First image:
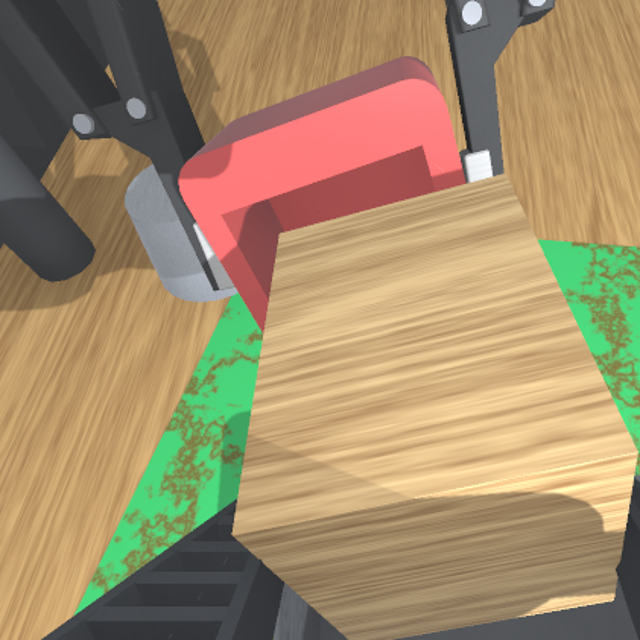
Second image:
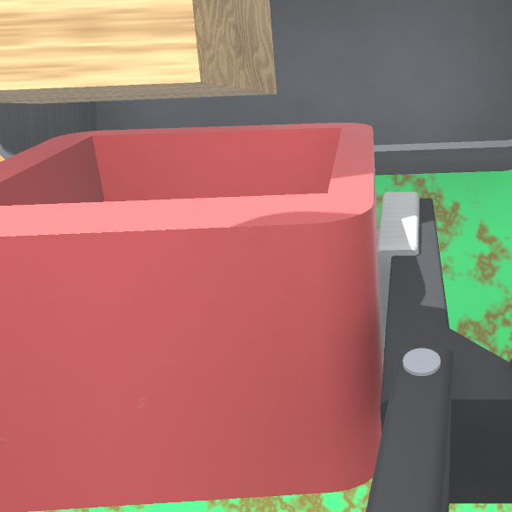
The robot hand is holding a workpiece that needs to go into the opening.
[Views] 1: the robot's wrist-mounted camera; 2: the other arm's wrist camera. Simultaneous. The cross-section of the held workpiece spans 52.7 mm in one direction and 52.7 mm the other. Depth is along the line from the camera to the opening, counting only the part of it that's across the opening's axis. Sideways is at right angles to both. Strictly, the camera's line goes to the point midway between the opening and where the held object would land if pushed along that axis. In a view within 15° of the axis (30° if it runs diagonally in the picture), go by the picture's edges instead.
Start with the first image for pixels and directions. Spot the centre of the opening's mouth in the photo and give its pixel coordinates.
(357, 275)
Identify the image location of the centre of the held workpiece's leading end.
(415, 294)
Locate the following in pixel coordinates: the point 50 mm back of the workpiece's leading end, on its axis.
(440, 450)
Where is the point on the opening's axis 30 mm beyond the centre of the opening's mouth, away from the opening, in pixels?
(351, 334)
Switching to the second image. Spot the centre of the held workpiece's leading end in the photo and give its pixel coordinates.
(101, 95)
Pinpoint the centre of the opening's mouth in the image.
(187, 159)
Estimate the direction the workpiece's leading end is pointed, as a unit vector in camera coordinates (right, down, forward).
[0.04, 0.98, 0.21]
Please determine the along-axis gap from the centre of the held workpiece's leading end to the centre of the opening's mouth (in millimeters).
11 mm
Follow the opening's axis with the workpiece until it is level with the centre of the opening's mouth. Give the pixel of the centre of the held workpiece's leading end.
(113, 156)
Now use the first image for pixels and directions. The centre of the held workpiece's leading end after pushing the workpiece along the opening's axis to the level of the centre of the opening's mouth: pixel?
(414, 274)
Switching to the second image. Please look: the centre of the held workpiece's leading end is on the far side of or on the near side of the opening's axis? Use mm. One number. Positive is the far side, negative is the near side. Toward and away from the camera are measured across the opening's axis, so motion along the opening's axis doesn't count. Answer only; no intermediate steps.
9
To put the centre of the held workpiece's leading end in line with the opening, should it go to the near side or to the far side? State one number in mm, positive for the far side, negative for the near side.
-9
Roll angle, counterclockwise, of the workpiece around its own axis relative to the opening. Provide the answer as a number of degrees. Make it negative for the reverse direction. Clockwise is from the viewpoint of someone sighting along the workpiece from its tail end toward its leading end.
-4
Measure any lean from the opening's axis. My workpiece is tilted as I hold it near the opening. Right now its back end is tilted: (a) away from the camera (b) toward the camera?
a
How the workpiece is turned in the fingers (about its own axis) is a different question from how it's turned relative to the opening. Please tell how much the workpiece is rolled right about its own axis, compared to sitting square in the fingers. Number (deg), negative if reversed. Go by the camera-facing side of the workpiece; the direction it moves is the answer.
13
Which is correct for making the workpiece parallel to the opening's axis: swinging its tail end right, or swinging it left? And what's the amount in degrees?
Left, 3 deg
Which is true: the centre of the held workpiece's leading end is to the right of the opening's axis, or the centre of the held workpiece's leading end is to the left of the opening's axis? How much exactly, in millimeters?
Left, 13 mm
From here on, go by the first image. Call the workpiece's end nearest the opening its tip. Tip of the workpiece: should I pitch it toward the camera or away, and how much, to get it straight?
Away, 9°
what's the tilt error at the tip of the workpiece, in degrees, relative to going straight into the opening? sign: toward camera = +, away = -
+9°
